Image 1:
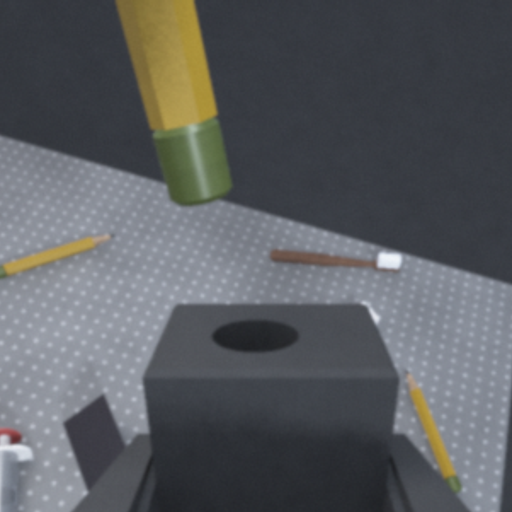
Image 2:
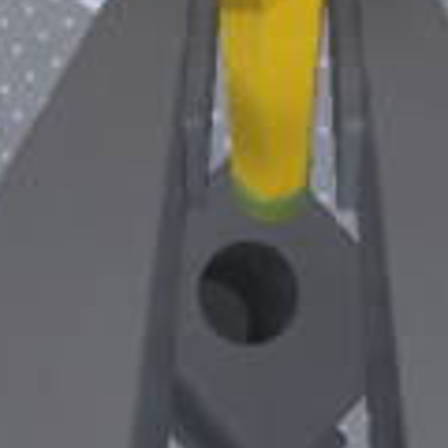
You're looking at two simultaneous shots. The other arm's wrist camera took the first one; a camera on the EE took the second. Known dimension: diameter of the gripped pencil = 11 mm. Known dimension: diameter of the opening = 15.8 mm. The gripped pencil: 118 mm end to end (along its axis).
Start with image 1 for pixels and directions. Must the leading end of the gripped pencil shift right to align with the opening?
Yes
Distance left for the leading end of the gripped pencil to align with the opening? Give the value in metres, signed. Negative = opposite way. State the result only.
-0.0085
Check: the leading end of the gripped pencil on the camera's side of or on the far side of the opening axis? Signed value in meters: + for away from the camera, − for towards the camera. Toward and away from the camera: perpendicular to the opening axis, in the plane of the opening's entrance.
0.0083
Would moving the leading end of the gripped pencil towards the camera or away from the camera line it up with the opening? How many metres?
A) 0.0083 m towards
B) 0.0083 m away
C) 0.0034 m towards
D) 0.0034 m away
A
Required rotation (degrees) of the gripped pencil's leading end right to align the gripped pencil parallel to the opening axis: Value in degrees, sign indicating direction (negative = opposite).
-10.6
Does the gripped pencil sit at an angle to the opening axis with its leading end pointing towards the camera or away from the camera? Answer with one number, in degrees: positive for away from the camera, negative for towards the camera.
4.9
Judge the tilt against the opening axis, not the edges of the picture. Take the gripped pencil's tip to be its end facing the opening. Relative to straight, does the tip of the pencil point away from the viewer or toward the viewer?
away
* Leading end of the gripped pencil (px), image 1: [202, 197]
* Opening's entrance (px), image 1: [255, 335]
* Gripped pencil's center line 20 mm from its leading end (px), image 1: [169, 62]
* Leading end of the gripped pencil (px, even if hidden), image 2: [272, 185]
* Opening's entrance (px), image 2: [248, 292]
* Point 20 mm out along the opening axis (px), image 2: [274, 273]
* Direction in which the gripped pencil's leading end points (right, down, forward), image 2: [-0.02, 0.47, 0.88]
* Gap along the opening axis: 0.0221 m
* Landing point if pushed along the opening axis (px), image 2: [244, 215]
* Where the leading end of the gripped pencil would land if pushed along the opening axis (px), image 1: [209, 320]
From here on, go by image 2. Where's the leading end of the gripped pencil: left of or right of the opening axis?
Left
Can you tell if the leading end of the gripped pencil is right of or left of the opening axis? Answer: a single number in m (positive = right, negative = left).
-0.0009
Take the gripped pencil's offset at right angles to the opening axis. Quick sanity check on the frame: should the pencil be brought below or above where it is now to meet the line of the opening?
Below
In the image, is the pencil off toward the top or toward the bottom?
Top
